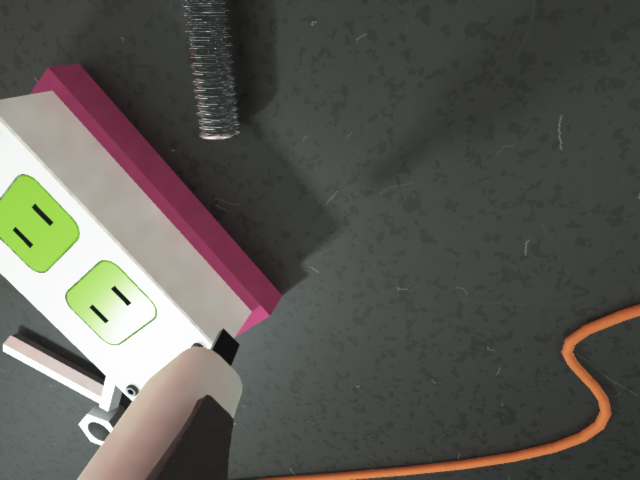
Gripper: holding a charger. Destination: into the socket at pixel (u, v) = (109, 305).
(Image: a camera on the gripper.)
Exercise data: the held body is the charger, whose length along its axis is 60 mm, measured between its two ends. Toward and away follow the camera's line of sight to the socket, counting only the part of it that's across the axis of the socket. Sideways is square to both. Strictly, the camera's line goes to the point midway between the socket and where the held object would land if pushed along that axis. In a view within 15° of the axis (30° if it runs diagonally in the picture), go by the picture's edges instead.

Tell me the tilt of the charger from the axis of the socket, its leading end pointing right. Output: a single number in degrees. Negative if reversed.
-2
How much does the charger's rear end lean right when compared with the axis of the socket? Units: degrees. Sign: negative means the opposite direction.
2
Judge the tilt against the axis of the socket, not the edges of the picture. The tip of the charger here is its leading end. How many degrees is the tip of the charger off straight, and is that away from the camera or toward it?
17°, away from the camera
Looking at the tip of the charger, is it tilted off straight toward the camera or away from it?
Away
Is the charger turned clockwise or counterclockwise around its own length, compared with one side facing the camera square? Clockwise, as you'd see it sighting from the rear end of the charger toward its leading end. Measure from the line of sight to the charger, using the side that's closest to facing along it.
clockwise
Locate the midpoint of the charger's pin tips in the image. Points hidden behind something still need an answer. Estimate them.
(212,351)
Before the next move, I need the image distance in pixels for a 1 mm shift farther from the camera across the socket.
2.2
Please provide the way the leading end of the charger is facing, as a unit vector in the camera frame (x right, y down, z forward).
[0.03, -0.27, 0.96]
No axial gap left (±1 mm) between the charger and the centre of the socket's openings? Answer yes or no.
no
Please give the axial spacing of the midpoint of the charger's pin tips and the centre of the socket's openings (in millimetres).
8 mm
